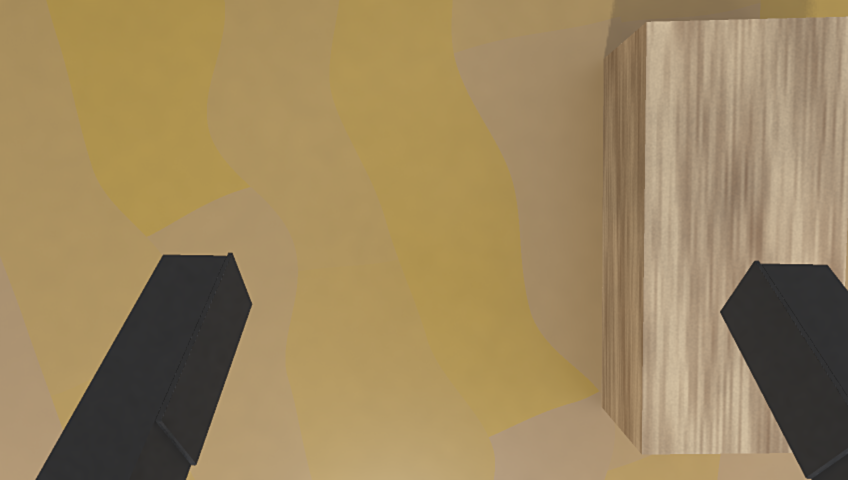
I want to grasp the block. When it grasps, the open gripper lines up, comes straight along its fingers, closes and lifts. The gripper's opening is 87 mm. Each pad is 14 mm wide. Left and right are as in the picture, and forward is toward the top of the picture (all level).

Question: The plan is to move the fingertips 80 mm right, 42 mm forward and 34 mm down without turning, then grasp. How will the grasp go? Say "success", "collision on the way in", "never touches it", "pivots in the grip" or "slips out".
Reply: never touches it

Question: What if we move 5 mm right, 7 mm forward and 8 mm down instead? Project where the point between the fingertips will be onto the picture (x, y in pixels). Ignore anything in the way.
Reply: (507, 240)

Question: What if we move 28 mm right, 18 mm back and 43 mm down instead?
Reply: (574, 327)

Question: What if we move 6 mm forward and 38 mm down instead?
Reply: (471, 234)
